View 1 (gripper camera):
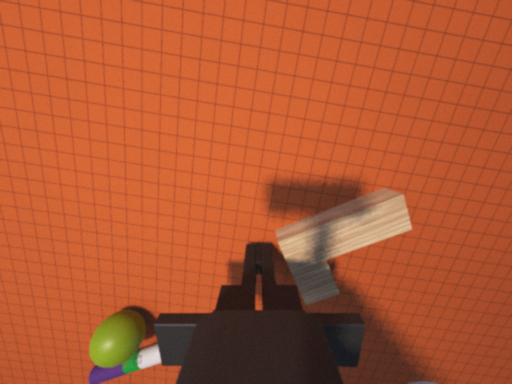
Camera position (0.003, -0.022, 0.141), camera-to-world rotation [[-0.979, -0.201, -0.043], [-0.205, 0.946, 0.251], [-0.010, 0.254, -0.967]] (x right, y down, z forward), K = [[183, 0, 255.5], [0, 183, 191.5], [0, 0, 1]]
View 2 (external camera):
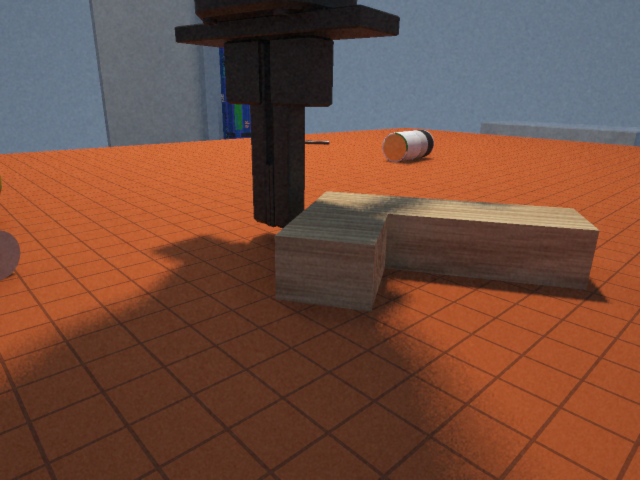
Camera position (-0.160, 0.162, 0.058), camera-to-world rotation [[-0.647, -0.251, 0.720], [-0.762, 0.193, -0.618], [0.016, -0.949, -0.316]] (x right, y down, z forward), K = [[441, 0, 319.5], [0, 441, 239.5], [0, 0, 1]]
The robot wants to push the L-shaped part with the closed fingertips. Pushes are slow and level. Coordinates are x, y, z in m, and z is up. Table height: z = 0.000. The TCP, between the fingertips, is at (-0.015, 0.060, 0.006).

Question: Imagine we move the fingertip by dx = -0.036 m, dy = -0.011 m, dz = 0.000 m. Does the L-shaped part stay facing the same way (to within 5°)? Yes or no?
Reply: Yes

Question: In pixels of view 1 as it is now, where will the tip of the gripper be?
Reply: (304, 244)

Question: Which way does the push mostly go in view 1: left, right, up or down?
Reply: right

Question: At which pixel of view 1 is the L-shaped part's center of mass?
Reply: (330, 242)
